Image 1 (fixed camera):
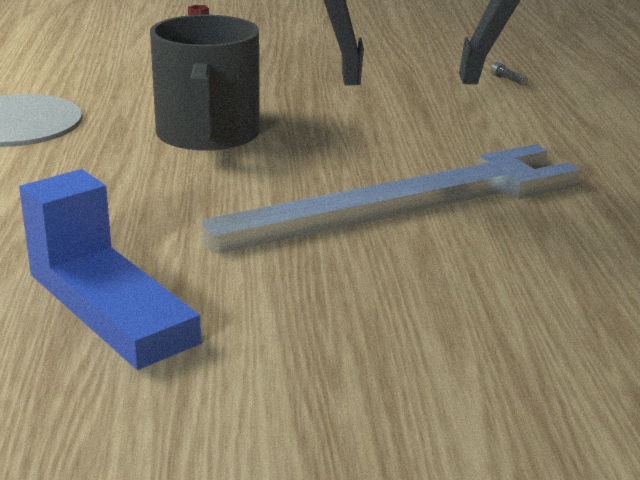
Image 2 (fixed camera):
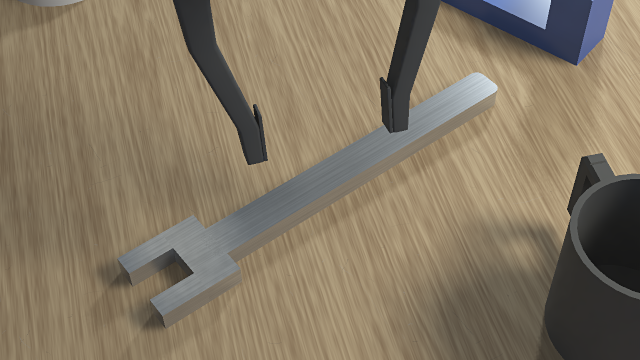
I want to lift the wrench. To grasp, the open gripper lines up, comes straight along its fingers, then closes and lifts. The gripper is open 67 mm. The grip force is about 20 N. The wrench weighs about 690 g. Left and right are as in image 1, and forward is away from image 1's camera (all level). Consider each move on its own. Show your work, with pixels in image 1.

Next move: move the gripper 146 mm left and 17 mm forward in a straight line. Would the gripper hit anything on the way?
Path of the gripper's tip: (410, 79) to (189, 65)
Height above the table: 78 mm to 78 mm
Nothing is in the way.
Answer: No.

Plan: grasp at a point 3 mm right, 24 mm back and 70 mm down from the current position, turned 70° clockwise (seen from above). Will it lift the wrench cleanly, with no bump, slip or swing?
Open fingertips: (386, 172) and (436, 213)
Their height above the table: 8 mm
Way in: clear.
The fingers overlap it by 7 mm from their tips.
Width at the pads: 22 mm
Once gripped, the pads press on it head-on.
Weight: about 690 g
Center of mass: (411, 194)
The pads can hold that.
Answer: Yes

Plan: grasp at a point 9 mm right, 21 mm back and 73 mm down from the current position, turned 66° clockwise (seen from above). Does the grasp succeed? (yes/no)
Open fingertips: (391, 175) and (447, 214)
Their height above the table: 5 mm
Way in: clear.
The fingers overlap it by 10 mm from their tips.
Width at the pads: 22 mm
Once gripped, the pads press on it head-on.
Weight: about 690 g
Center of mass: (411, 194)
The pads can hold that.
Answer: yes

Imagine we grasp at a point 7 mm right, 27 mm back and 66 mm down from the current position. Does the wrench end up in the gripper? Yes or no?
Open fingertips: (366, 189) and (466, 187)
Their height above the table: 11 mm
Way in: a finger hits the wrench at (353, 192).
Answer: No

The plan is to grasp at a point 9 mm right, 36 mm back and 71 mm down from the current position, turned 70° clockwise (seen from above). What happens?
Open fingertips: (396, 181) and (448, 223)
Their height above the table: 7 mm
Way in: clear.
The fingers overlap it by 8 mm from their tips.
Width at the pads: 21 mm
Once gripped, the pads press on it head-on.
Weight: about 690 g
Center of mass: (411, 194)
The pads can hold that.
Answer: It's held firmly, and lifts cleanly.
